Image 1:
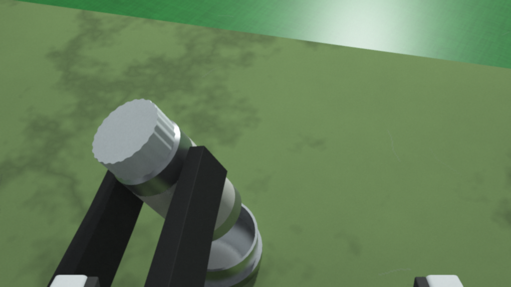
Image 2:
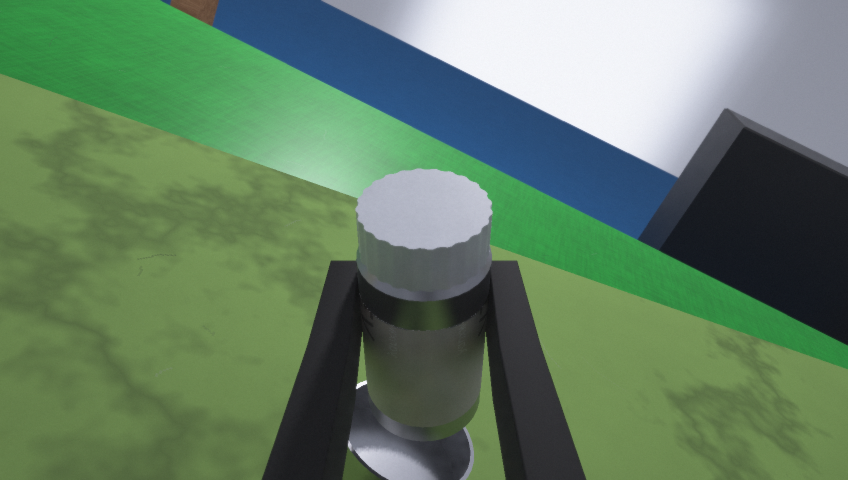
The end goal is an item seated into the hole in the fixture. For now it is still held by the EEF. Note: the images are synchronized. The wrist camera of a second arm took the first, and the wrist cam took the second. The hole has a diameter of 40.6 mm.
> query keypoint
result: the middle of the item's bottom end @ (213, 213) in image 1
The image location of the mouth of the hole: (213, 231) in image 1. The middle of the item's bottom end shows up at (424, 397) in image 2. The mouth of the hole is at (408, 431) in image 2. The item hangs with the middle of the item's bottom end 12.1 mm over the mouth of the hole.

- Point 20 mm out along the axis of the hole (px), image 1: (210, 207)
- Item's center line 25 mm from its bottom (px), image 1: (185, 187)
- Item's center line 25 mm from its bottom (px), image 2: (424, 338)
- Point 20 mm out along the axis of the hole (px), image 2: (435, 382)
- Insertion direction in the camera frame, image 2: [-0.39, 0.81, 0.44]
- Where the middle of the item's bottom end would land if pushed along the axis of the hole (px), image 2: (408, 425)
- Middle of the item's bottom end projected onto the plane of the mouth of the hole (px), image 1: (215, 227)
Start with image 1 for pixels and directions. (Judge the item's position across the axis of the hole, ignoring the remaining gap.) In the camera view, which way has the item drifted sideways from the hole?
To the right
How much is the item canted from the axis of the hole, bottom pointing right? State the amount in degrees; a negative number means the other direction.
+25
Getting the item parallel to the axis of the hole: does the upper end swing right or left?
Right
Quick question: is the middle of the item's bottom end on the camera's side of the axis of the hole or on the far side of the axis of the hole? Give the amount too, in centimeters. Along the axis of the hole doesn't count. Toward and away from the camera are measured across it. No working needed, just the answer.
0.20 cm to the far side
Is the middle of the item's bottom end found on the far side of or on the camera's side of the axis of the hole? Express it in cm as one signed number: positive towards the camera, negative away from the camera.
-0.20
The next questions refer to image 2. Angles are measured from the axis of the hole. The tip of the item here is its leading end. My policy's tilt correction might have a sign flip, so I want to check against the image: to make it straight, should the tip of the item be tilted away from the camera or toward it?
The tip should be tilted toward the camera.
